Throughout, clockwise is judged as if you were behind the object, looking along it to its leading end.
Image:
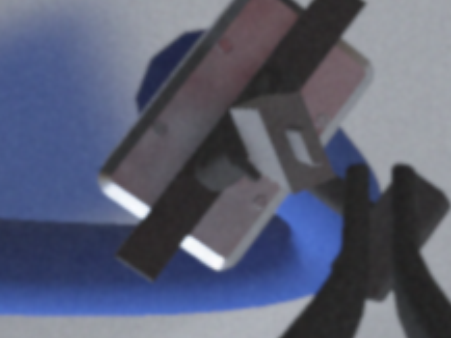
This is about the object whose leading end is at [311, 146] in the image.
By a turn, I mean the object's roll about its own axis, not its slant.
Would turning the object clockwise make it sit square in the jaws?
yes
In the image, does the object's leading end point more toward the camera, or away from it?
toward
